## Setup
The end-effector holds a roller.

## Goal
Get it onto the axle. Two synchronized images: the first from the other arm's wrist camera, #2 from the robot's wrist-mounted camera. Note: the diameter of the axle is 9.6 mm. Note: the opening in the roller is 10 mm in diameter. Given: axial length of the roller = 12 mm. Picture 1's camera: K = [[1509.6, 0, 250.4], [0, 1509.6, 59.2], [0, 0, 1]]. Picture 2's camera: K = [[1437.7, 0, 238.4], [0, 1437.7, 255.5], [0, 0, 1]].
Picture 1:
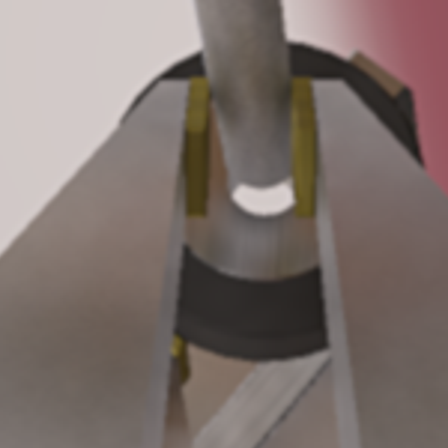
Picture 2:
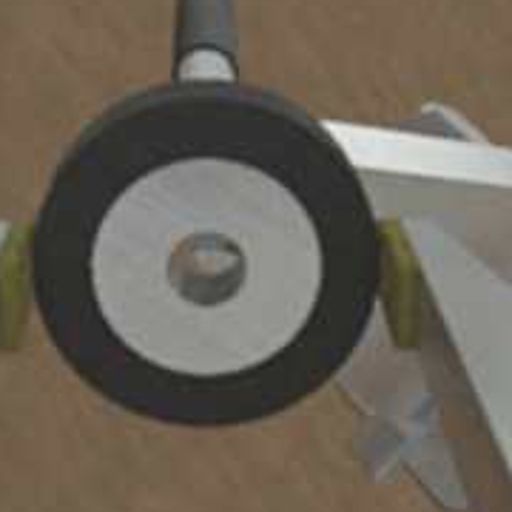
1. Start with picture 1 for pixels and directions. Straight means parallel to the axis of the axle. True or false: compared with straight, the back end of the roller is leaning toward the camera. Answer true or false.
false
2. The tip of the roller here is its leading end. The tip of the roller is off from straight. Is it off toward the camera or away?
toward
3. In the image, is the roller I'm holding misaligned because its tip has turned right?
Yes
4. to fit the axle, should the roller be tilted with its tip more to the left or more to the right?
left
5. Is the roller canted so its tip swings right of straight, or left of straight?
Right
